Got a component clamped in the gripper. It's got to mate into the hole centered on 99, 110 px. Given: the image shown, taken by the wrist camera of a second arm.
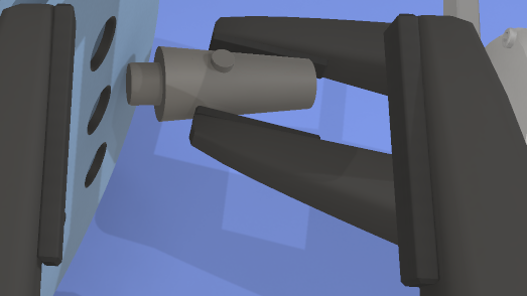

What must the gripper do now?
Swing the component's tail end 22.5 deg toward the bottom of the picture and 20.3 deg toward the viewer, pivoting on its leading end. Move the component 8.9 mm toward the bottom of the picture and 7.6 mm toward the viewer. Then guide it straight in.
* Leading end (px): [128, 83]
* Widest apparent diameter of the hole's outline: 50 px
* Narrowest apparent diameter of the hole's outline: 12 px
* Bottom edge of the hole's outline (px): [89, 133]
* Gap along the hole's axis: 2.7 mm
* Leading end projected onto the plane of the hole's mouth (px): [119, 80]
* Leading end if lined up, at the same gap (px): [109, 114]
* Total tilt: 30.0 deg
